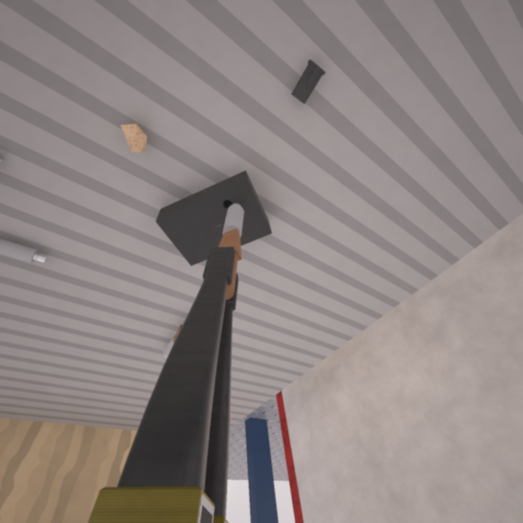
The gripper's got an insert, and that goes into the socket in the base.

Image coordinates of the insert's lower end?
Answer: (236, 206)
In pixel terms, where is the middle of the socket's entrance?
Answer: (227, 204)
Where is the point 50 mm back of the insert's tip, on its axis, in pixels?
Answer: (230, 243)
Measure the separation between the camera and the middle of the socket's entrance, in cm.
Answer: 21.2 cm
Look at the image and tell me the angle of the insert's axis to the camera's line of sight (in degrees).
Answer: 27 deg
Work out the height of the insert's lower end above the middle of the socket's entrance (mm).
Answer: 3.0 mm
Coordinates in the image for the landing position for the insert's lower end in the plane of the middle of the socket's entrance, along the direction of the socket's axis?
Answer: (236, 205)
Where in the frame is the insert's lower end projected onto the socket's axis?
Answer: (227, 206)
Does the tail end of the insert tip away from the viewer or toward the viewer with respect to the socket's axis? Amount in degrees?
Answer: Toward, 1 deg
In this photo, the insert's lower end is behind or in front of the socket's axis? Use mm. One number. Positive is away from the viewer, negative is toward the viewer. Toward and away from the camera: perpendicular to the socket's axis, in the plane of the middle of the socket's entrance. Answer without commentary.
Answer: 0.9
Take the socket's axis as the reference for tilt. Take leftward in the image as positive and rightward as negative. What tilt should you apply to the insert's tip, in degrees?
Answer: 7°
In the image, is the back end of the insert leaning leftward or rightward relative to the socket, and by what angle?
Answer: Leftward, 7°
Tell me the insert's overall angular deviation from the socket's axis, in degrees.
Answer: 7 deg
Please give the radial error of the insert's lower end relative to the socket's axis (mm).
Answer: 7.0 mm
